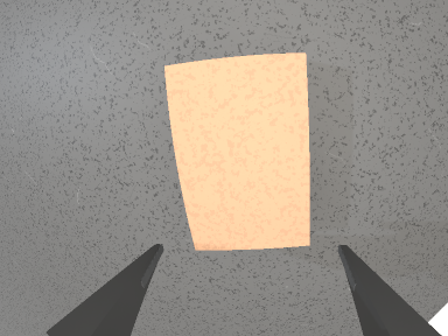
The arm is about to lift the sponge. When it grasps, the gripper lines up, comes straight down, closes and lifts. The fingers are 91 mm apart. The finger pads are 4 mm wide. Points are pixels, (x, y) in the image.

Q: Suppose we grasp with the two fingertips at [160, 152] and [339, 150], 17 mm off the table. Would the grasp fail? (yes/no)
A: no
